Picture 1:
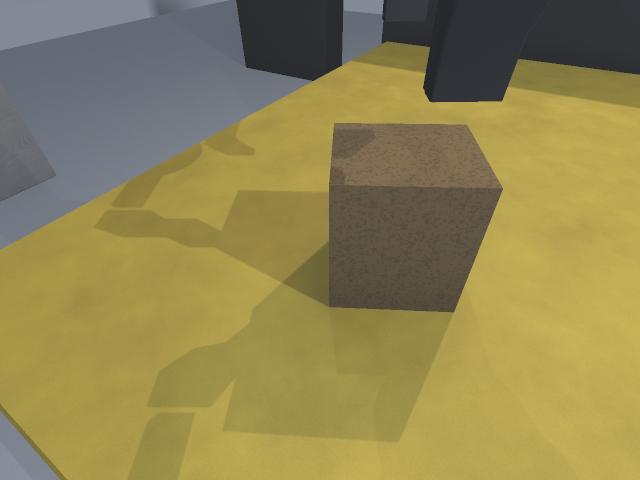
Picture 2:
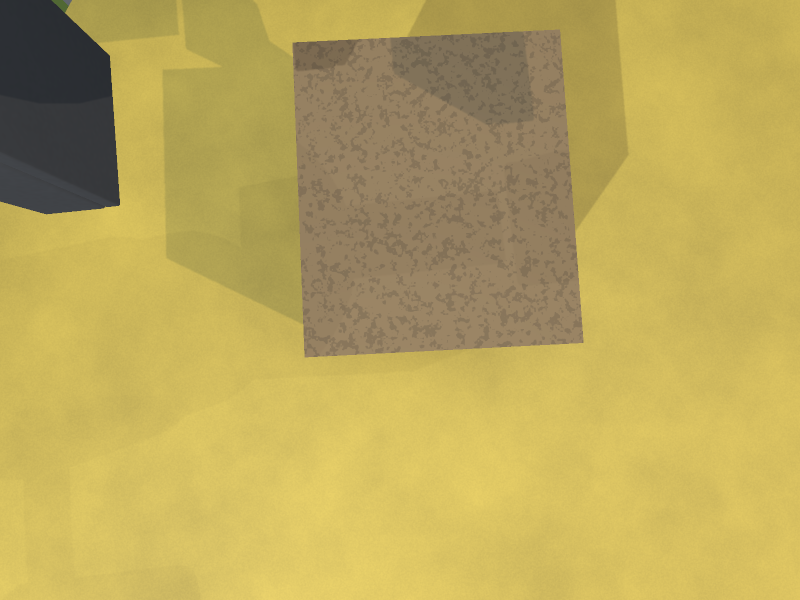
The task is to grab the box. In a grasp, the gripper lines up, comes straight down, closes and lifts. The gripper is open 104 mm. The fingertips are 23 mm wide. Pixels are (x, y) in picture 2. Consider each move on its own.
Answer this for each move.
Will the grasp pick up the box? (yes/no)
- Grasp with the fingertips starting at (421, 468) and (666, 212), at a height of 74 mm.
no
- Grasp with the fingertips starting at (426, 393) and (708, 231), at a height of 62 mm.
no
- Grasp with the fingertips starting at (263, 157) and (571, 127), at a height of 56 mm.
yes
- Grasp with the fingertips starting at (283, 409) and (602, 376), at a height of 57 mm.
no
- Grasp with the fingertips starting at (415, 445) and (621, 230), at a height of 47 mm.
no
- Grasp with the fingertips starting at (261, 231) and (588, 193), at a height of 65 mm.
yes
